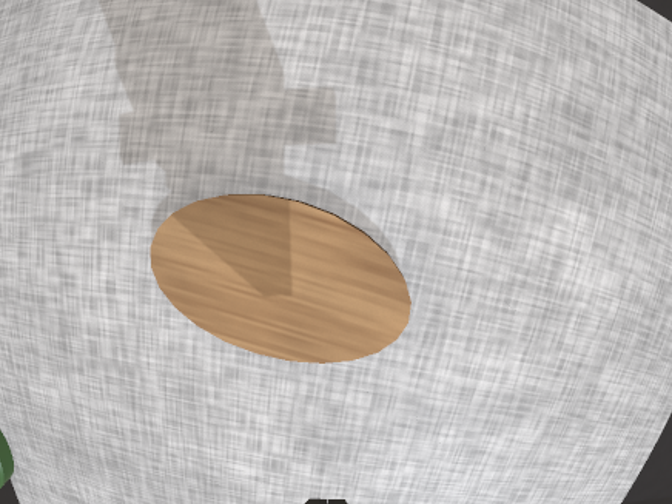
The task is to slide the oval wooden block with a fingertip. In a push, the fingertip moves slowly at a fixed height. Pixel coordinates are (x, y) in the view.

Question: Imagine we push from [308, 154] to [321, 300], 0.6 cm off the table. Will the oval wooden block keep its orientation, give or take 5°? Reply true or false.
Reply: false
